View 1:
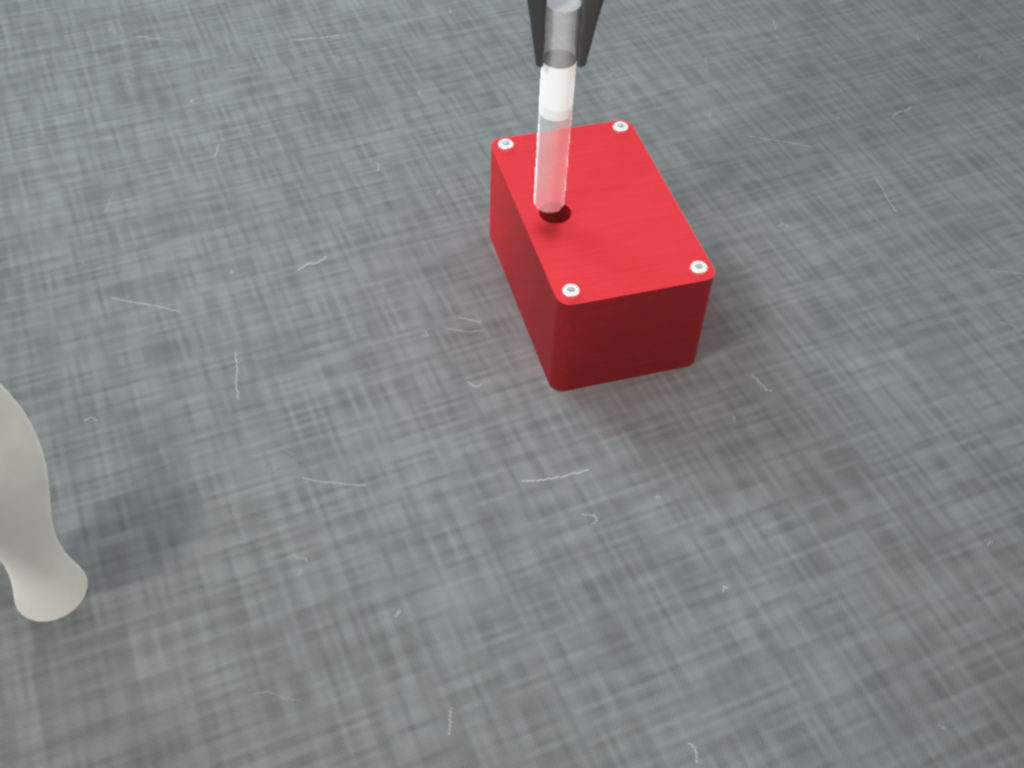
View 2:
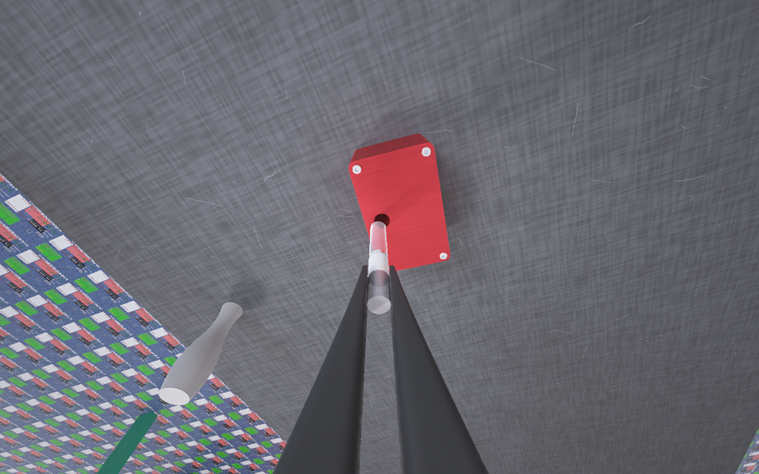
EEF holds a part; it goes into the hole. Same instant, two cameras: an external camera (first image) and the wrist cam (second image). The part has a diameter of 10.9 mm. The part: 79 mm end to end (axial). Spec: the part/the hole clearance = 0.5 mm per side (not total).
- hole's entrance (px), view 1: [555, 212]
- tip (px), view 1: [548, 203]
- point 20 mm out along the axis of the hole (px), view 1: [558, 168]
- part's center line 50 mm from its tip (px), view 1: [557, 84]
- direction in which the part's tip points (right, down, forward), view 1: [-0.03, 0.65, 0.76]
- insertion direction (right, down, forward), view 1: [-0.03, 0.65, 0.76]
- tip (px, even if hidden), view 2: [378, 227]
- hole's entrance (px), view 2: [381, 221]
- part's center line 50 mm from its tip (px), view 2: [378, 267]
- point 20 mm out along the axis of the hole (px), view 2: [382, 233]
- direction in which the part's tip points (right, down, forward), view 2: [-0.01, -0.47, 0.88]
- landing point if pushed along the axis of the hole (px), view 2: [378, 223]
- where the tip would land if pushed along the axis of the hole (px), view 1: [547, 216]
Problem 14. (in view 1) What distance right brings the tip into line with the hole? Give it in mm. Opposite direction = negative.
2.4
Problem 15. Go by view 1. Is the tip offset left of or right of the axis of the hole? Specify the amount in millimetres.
left, 2.4 mm
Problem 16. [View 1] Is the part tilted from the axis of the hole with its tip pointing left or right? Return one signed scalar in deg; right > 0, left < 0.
0.0
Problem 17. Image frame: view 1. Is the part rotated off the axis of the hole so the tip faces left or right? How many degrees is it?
0.0°
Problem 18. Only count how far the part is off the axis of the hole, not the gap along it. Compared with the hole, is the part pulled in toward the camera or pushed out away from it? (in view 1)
Pulled in
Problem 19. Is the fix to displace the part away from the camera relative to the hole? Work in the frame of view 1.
Yes
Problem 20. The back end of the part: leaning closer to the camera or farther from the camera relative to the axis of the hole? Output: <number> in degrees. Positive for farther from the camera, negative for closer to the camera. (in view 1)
0.0
